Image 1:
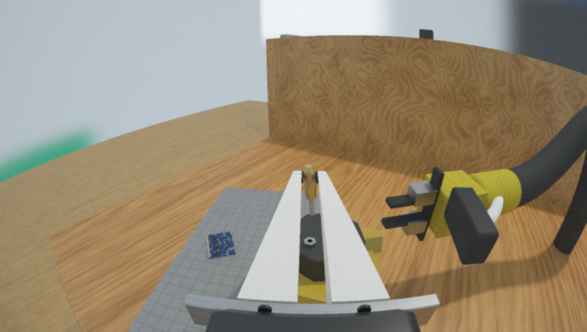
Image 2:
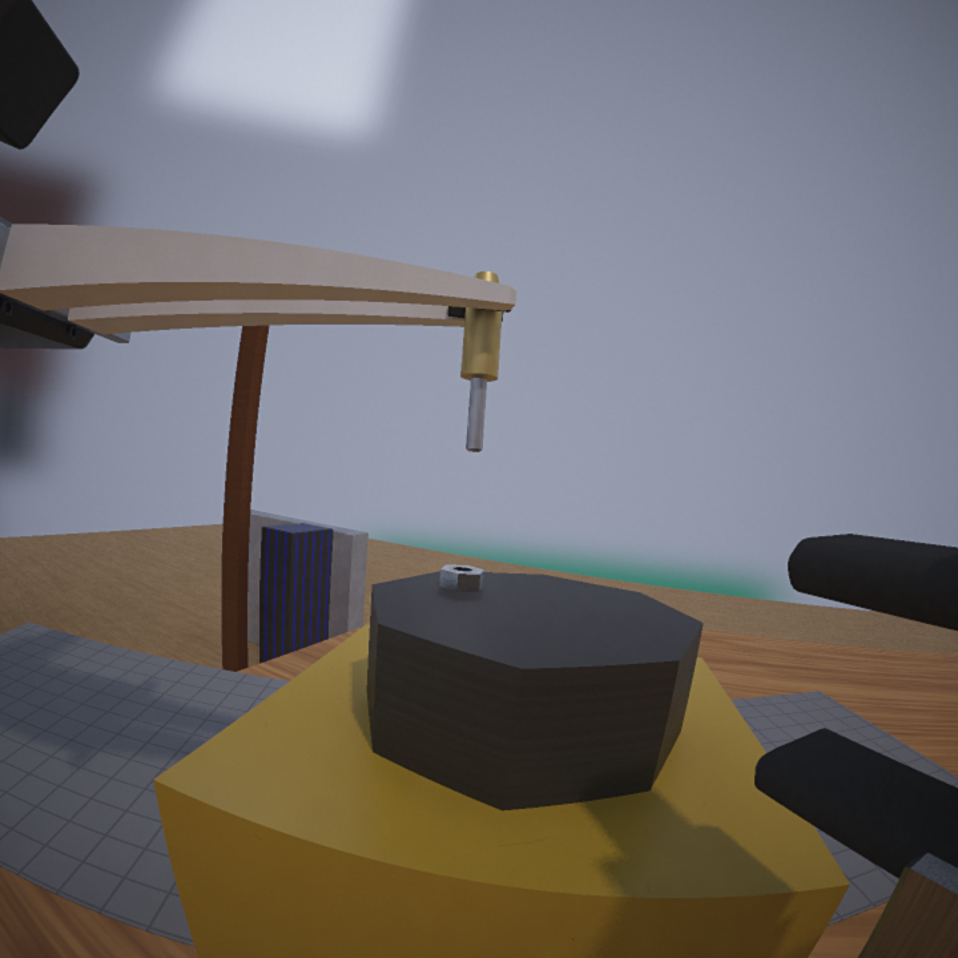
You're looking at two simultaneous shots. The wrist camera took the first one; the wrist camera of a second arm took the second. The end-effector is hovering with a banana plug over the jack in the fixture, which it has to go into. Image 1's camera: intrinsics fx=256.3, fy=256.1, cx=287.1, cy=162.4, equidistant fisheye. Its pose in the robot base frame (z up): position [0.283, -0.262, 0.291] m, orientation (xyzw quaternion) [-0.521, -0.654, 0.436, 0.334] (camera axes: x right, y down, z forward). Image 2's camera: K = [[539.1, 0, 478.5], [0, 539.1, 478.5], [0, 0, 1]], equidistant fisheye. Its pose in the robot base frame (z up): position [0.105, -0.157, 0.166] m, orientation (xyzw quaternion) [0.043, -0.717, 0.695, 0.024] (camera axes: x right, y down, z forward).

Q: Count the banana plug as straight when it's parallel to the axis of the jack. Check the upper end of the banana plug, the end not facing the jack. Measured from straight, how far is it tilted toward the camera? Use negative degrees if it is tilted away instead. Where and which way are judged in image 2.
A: -4°
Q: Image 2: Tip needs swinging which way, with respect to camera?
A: Away from the camera.
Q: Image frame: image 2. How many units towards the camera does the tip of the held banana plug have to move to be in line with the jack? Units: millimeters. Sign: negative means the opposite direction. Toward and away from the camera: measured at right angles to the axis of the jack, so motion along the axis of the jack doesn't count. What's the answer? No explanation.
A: -1
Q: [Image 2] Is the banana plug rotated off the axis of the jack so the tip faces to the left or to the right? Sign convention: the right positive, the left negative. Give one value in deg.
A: 1
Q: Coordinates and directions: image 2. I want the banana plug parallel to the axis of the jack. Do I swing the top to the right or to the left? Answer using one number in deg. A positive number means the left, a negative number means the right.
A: -1
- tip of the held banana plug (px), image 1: [312, 215]
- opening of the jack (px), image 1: [310, 240]
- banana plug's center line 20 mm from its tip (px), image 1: [310, 194]
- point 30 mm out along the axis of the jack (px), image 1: [311, 213]
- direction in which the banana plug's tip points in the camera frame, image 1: [0.10, 0.91, 0.40]
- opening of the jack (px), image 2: [462, 569]
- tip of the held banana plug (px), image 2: [473, 451]
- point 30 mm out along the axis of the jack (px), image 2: [474, 445]
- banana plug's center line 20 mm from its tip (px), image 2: [479, 369]
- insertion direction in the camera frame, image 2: [-0.09, 0.99, 0.03]
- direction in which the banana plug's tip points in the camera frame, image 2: [-0.07, 1.00, -0.04]
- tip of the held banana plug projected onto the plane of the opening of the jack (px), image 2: [462, 570]
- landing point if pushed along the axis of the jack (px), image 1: [310, 240]
